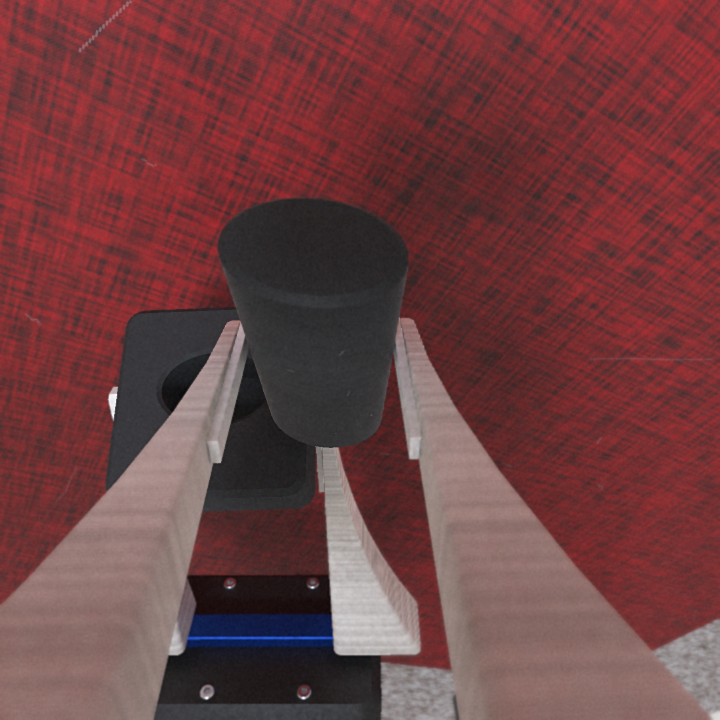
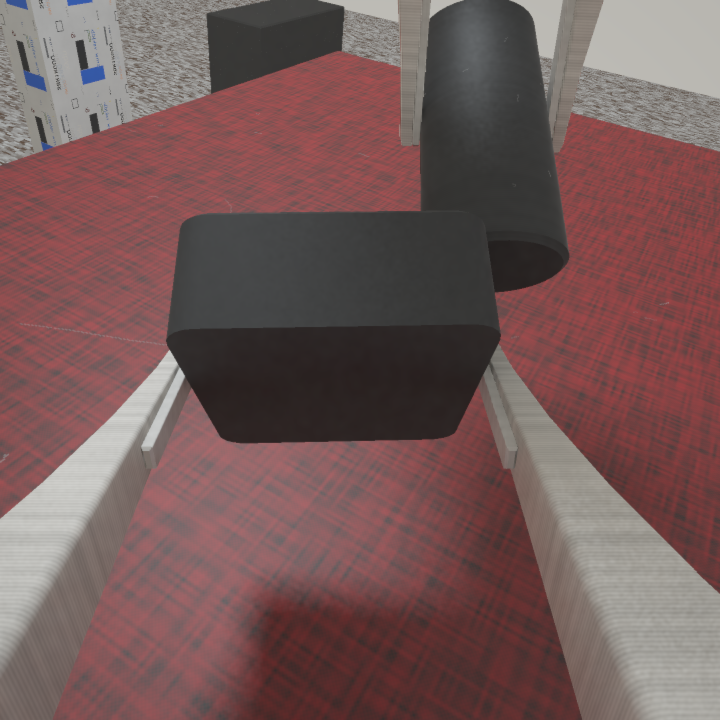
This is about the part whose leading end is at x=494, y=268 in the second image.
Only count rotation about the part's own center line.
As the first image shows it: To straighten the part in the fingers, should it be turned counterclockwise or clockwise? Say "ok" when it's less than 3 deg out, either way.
Counterclockwise
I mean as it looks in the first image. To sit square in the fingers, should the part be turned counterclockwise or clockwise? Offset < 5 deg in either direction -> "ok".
Counterclockwise
